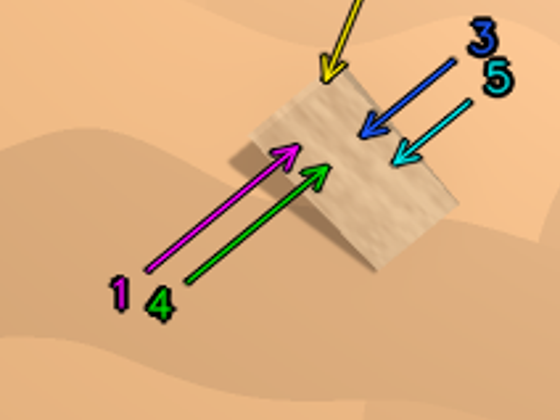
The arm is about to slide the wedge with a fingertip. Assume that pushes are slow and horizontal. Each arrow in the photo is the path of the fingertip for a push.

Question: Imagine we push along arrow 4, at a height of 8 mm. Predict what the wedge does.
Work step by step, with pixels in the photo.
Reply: The push goes from (187, 281) to (326, 167).
In the photo, it goes mostly right.
The center of mass is at (343, 151).
The push's line passes through the center of mass.
Pushing right, through the center of mass, slides it with almost no turn.
Answer: It slides along with almost no turn.
